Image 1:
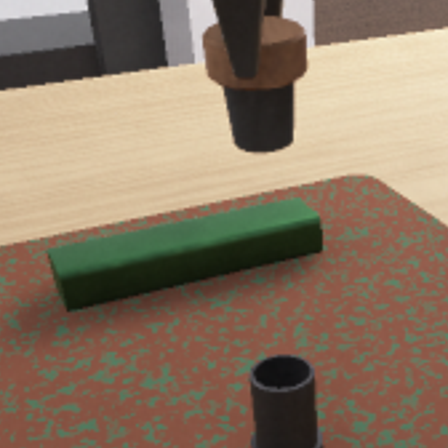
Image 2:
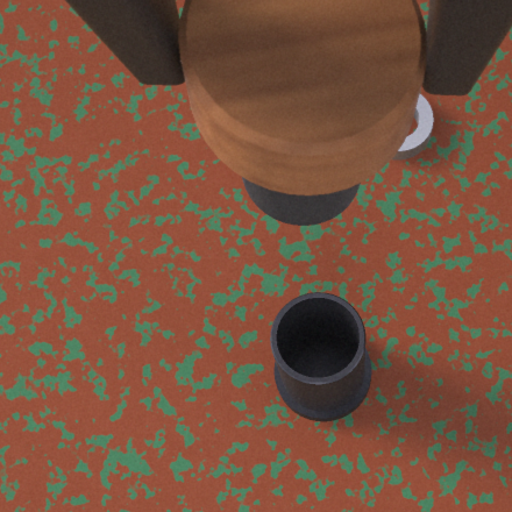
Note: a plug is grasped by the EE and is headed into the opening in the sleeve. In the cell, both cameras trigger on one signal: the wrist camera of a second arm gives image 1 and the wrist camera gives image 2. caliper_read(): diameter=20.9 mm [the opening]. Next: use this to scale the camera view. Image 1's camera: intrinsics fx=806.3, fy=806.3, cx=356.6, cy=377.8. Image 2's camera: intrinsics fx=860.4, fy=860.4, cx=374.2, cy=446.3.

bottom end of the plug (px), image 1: (263, 140)
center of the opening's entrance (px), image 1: (282, 371)
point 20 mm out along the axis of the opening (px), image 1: (278, 325)
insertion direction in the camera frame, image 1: [0.01, 0.82, 0.58]
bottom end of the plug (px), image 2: (301, 169)
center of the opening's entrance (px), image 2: (318, 337)
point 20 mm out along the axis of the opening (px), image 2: (314, 311)
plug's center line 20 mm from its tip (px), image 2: (303, 94)
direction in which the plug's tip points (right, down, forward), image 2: [-0.10, 0.17, 0.98]
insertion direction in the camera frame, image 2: [-0.02, 0.17, 0.99]
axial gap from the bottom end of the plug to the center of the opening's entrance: 8.7 cm
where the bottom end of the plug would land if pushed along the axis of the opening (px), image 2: (323, 338)
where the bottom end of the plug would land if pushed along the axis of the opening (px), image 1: (281, 374)
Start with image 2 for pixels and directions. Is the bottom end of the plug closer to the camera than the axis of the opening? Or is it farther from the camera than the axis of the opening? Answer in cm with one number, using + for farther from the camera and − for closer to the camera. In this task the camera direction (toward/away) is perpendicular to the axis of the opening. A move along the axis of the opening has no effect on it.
0.0
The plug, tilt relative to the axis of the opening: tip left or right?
left
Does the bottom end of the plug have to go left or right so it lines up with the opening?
left
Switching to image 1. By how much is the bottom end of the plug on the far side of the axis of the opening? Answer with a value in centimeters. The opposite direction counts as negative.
-0.1
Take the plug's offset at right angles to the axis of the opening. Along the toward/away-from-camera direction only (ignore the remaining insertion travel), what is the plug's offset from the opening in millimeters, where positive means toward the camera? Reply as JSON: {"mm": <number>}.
{"mm": 1}
